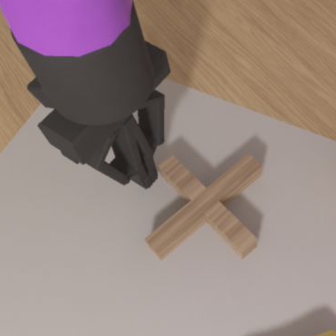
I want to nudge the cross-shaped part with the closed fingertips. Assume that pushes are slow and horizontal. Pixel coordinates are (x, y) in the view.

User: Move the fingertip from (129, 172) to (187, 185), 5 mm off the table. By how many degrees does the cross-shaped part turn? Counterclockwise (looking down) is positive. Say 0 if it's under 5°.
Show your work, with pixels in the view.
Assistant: In the view, it goes mostly right.
The center of mass is at (206, 205).
The push's line passes above the center of mass.
Pushing right, above the center of mass, turns it clockwise.
Answer: -22
